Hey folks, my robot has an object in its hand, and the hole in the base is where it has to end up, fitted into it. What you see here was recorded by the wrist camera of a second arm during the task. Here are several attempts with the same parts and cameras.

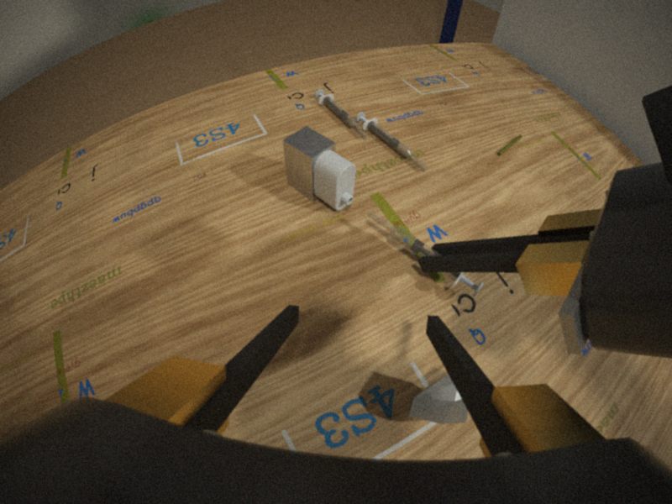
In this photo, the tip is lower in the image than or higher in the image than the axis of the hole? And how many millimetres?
higher, 0.4 mm
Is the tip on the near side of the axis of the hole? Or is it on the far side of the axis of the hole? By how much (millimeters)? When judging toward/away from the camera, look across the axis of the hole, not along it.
near side, 1.2 mm
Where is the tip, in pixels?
(369, 213)
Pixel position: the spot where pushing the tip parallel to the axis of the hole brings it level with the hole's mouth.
(349, 200)
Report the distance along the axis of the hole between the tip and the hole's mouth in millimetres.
18.3 mm

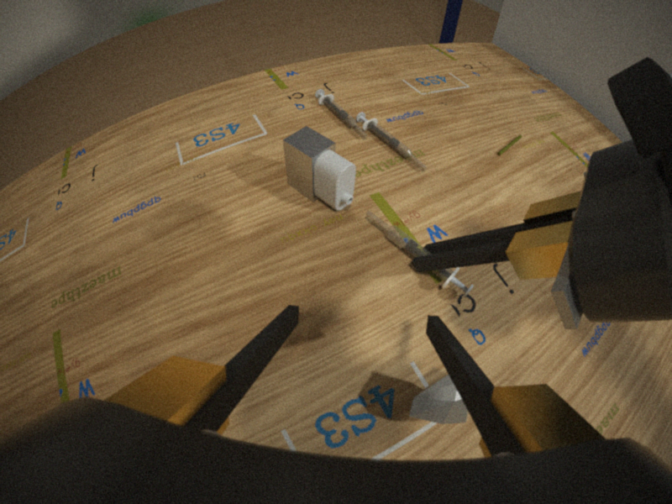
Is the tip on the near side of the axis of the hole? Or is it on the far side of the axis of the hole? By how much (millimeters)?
far side, 6.7 mm
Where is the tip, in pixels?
(367, 212)
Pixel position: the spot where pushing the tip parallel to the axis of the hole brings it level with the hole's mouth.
(353, 202)
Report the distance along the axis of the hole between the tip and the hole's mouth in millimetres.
13.9 mm

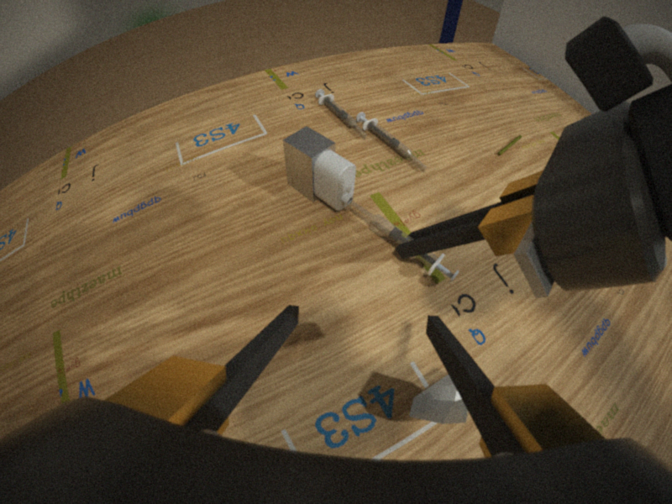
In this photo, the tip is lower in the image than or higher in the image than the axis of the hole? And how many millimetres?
lower, 0.5 mm
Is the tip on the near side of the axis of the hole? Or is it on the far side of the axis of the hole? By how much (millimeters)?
far side, 2.9 mm
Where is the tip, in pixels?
(351, 202)
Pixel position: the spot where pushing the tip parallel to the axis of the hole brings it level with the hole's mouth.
(350, 202)
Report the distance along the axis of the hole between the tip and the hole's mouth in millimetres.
0.2 mm

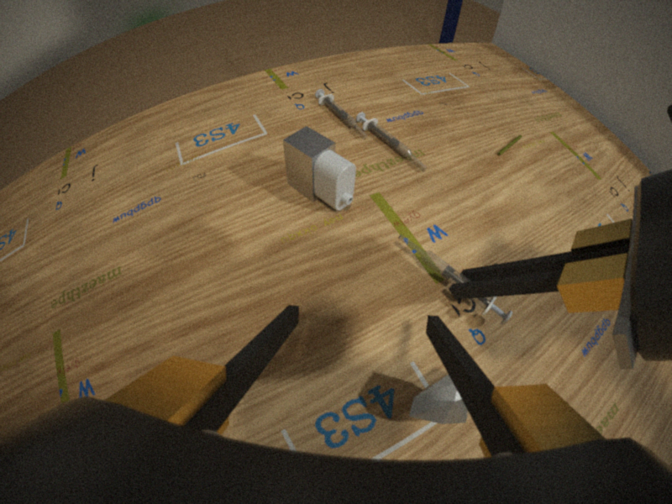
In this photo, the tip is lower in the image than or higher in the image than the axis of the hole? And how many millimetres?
0.0 mm
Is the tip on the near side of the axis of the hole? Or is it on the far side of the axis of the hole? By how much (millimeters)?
0.0 mm
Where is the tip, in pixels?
(399, 236)
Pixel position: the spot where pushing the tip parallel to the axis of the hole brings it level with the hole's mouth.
(350, 200)
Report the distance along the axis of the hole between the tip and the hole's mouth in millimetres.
45.8 mm

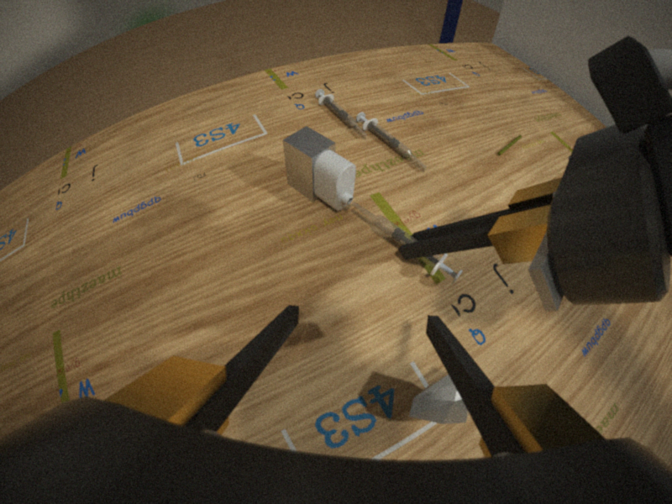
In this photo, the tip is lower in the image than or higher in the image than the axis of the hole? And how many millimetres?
lower, 0.4 mm
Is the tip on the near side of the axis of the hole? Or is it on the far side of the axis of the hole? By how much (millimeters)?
far side, 3.0 mm
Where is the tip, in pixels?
(353, 203)
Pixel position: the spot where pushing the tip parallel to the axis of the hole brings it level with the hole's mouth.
(351, 202)
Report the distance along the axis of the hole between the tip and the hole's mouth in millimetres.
1.9 mm

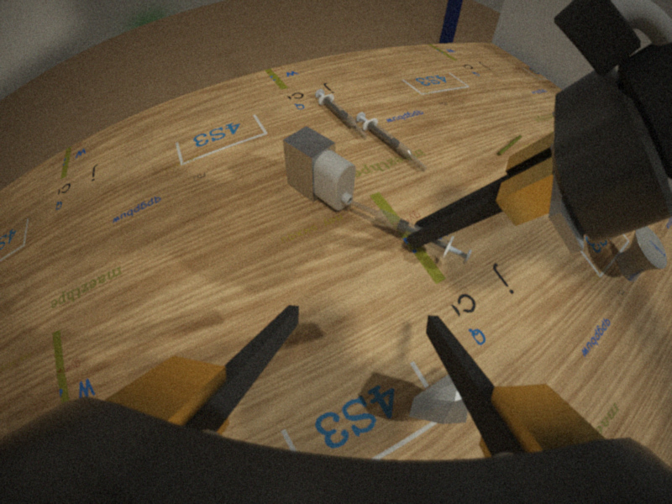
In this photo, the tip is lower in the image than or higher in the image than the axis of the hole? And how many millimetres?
lower, 0.3 mm
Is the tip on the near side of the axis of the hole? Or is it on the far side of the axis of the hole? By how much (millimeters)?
far side, 1.1 mm
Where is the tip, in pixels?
(351, 202)
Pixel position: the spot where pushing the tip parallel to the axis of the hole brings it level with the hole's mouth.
(350, 201)
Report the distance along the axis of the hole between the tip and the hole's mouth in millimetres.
1.3 mm

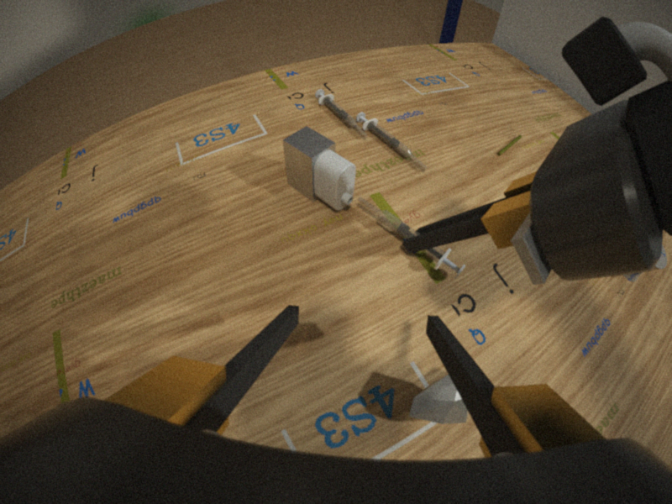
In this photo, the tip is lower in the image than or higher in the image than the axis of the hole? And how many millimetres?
higher, 5.3 mm
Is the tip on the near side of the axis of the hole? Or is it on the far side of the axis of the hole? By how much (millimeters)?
far side, 8.6 mm
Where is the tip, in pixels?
(359, 198)
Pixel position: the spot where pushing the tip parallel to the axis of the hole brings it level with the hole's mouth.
(357, 197)
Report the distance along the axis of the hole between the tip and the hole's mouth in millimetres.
1.3 mm

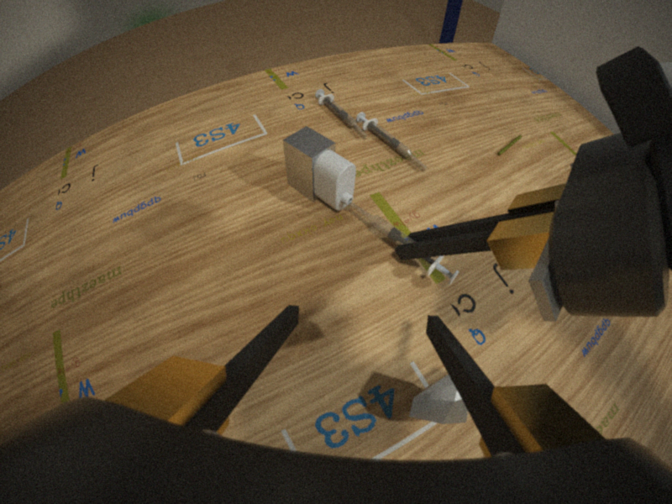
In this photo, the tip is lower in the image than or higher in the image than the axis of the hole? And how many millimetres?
lower, 1.6 mm
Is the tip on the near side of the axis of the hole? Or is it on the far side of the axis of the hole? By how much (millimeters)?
far side, 2.7 mm
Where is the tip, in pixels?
(350, 203)
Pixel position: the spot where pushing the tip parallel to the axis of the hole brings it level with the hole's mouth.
(350, 203)
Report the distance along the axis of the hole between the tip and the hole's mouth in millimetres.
0.2 mm
